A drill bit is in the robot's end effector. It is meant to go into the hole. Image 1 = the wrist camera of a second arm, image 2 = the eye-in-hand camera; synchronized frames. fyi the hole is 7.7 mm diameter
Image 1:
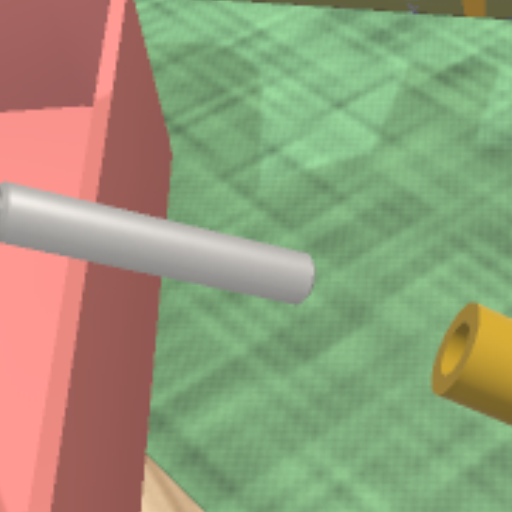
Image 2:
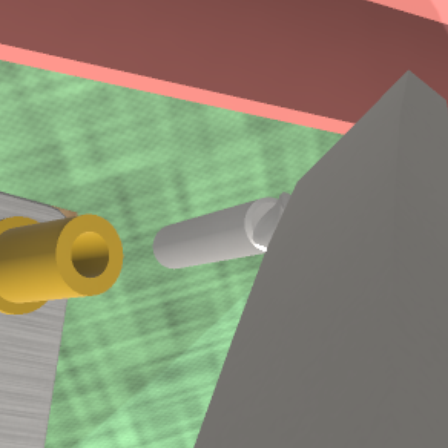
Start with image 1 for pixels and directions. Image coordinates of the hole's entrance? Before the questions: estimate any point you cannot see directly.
[455, 348]
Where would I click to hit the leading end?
[304, 279]
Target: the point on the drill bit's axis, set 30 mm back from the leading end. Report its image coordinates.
[71, 227]
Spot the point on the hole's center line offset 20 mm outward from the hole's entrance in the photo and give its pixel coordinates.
[318, 289]
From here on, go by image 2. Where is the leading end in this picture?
[172, 246]
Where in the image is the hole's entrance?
[90, 254]
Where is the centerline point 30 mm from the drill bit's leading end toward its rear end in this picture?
[245, 229]
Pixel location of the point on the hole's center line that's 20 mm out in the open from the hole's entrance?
[164, 244]
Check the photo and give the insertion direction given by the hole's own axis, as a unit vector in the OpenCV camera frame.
[-0.67, 0.21, 0.71]
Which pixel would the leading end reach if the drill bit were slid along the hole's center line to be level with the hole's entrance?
[89, 258]
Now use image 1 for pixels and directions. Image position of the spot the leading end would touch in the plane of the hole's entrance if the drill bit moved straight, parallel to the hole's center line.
[457, 345]
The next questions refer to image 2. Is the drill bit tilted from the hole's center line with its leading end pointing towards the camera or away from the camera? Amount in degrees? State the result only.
away, 19.8°
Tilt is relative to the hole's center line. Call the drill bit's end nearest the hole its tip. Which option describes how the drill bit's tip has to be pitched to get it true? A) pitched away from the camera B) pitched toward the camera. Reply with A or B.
B
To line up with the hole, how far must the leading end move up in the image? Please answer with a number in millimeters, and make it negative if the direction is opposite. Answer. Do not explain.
+0.6
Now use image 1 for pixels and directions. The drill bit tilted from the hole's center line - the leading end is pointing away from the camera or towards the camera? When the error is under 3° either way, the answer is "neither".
away
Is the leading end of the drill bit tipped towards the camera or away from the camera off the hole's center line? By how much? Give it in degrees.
away, 17.5°
